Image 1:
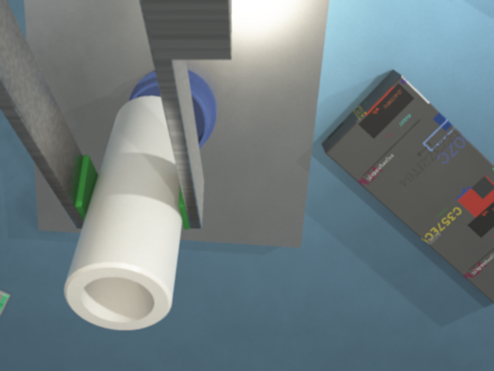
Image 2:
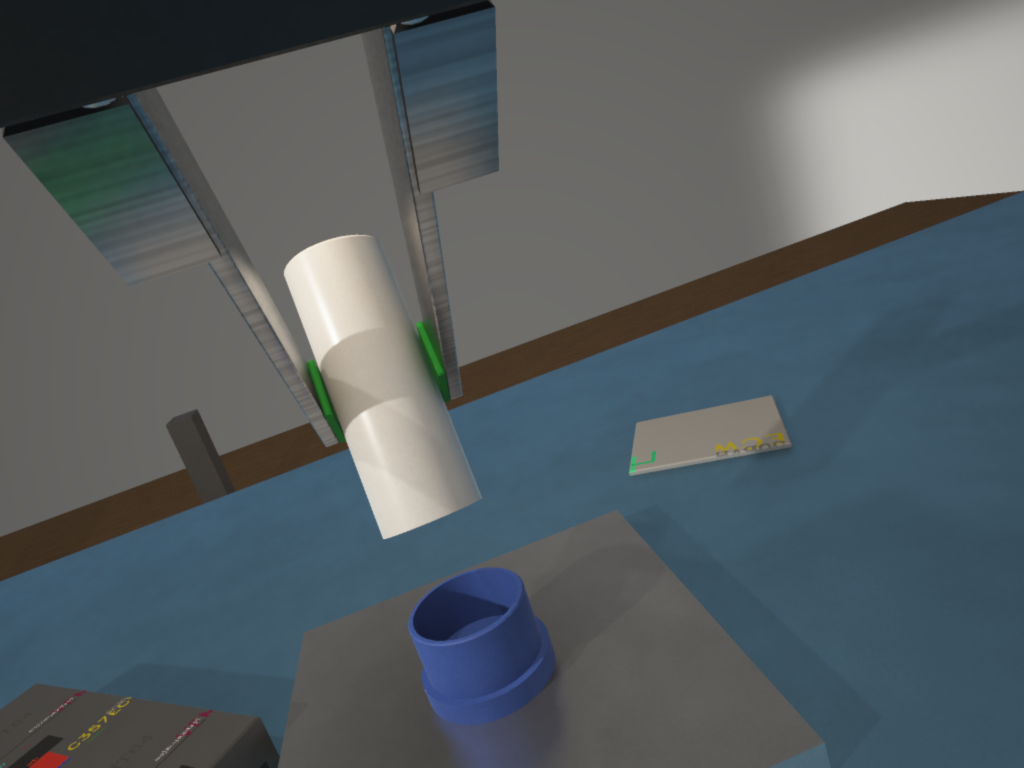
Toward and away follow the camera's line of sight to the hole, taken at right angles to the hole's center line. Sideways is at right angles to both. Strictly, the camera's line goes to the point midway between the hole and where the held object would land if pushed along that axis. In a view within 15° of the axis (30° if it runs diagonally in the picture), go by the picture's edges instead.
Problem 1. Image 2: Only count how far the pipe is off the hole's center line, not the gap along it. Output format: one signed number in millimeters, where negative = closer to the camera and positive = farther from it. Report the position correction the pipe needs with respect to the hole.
5

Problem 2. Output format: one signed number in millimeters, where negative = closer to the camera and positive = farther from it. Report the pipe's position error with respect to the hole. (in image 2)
-5

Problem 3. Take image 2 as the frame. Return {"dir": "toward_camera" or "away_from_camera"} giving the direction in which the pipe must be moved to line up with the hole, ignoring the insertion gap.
{"dir": "away_from_camera"}

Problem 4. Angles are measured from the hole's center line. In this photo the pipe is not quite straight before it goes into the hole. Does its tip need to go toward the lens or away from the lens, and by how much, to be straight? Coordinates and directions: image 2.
Away from the lens, 21°

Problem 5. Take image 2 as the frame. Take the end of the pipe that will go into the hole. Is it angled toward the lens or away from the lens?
Toward the lens

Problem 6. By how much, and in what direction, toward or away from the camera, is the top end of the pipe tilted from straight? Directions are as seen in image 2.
21° away from the camera
